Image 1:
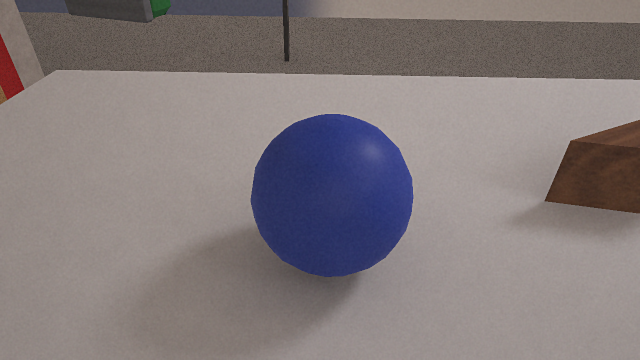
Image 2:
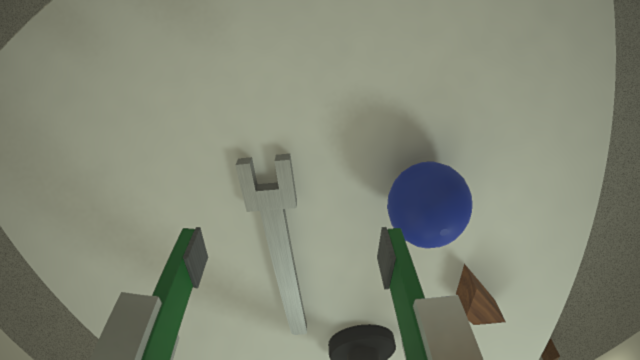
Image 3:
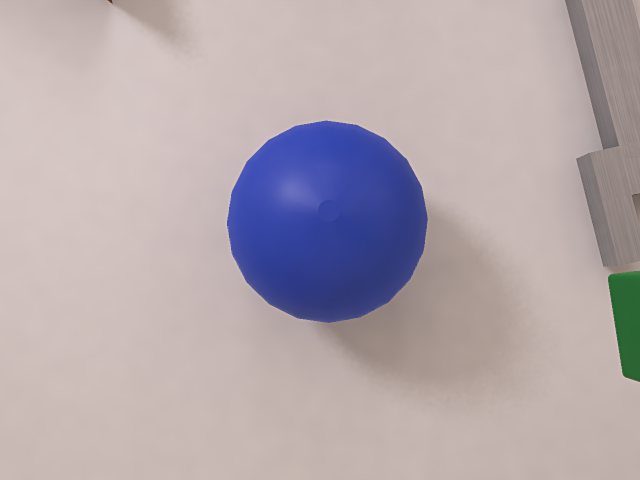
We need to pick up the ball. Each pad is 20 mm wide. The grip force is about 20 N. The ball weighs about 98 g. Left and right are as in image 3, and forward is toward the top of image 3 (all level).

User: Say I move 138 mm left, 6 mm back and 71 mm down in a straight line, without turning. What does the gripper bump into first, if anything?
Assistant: The ball
